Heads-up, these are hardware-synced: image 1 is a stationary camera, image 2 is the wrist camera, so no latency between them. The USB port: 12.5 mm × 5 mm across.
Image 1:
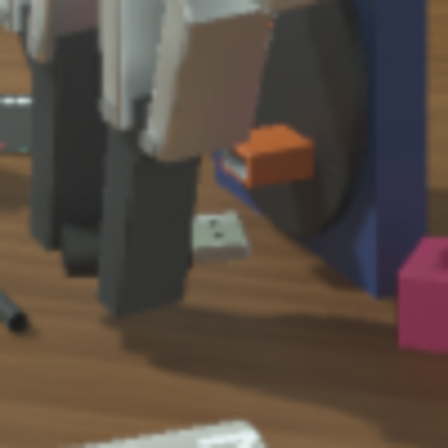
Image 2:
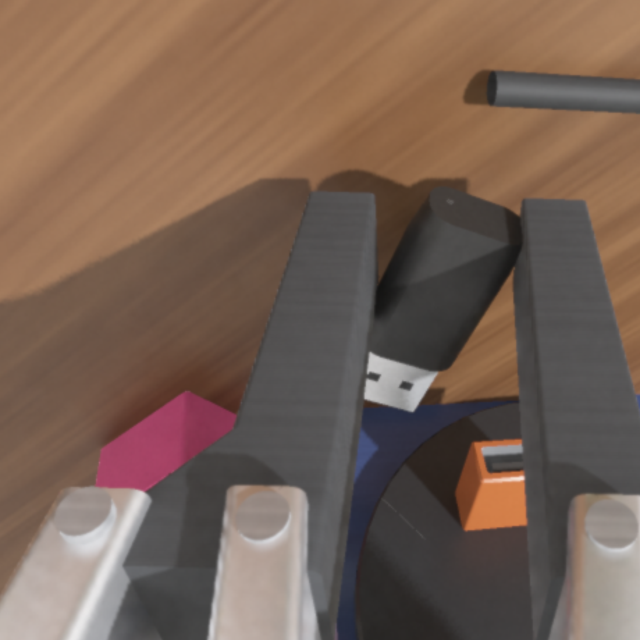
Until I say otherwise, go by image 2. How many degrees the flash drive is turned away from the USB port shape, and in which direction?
12° clockwise
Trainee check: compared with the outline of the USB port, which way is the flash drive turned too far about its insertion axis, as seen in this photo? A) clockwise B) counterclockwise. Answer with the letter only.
A
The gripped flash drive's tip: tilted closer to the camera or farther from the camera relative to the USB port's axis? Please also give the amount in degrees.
closer, 5 degrees
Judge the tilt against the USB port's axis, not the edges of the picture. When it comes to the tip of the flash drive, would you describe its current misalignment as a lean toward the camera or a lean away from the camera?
Toward
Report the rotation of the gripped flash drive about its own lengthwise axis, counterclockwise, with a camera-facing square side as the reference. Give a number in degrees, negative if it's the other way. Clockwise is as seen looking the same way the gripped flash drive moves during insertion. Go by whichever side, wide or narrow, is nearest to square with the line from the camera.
19
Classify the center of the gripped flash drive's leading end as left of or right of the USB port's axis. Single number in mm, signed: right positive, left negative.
-25
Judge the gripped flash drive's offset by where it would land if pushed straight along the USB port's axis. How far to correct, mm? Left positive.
-25 mm
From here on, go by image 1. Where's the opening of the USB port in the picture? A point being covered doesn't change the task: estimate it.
[234, 161]
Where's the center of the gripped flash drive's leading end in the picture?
[242, 236]
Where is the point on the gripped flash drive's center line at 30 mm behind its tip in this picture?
[102, 247]
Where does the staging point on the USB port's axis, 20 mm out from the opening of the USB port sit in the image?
[150, 176]
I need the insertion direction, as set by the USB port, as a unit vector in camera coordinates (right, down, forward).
[0.92, -0.17, 0.37]
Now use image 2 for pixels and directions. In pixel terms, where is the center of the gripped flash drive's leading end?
[378, 392]
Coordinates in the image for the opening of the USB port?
[520, 457]
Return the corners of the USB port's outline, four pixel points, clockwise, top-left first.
[480, 447], [550, 442], [559, 468], [487, 473]
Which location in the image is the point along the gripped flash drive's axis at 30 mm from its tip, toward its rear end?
[453, 259]
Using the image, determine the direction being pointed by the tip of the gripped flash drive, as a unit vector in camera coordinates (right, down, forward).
[-0.40, 0.71, 0.58]
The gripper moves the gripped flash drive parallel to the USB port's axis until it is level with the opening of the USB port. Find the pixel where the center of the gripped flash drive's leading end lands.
[371, 427]
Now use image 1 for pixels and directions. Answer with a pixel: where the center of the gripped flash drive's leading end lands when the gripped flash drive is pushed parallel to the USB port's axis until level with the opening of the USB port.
[282, 228]
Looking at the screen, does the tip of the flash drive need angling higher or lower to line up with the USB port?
Higher
